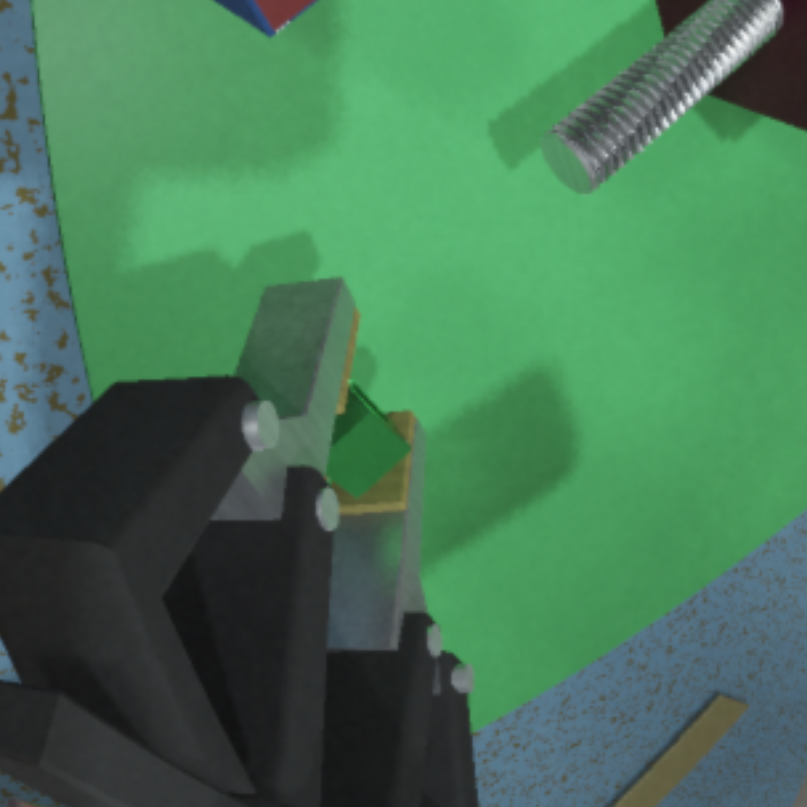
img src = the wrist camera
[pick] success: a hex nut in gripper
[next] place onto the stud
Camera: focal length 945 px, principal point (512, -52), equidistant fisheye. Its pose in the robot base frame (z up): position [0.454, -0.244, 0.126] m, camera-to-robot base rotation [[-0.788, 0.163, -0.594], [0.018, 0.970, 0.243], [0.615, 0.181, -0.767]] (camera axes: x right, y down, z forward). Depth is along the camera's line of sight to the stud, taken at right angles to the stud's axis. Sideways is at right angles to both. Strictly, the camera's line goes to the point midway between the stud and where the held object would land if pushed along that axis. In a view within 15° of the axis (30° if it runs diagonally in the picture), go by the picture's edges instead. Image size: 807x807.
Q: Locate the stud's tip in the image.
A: (564, 165)

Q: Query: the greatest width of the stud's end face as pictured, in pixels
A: 76 px

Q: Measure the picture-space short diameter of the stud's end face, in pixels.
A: 30 px

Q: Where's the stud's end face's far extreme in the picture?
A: (554, 175)

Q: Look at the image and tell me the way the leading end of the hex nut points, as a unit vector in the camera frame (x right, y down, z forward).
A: [0.71, -0.61, 0.37]

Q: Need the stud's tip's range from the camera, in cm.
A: 14.3 cm

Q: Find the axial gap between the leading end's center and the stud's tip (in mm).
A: 45 mm

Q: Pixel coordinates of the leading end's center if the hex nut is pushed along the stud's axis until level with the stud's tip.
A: (595, 199)

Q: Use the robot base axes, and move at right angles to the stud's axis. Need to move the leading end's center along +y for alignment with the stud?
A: No

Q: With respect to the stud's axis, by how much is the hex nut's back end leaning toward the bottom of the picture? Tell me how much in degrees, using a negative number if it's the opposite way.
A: 5

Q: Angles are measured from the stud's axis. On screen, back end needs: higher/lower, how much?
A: Higher, 5°

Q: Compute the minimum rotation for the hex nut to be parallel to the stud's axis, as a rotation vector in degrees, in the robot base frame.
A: [1, -2, -10]

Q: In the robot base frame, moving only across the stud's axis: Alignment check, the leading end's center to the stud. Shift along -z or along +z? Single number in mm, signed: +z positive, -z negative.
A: -5

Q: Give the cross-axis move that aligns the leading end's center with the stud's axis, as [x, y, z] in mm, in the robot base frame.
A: [1.5, -4.2, -5.4]

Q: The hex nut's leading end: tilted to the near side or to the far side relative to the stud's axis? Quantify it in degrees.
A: Near side, 9°

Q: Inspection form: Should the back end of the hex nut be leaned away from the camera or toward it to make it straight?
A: The back end should be leaned 9° toward the camera.

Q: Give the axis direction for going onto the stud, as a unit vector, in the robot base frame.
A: [-0.94, -0.33, 0.00]

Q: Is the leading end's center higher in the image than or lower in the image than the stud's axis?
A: Lower

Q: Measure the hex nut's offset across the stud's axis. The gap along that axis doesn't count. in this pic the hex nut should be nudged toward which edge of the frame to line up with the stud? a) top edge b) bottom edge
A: a

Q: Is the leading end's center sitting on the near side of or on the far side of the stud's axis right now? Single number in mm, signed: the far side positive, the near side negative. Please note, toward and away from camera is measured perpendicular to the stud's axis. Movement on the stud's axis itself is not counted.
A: -1
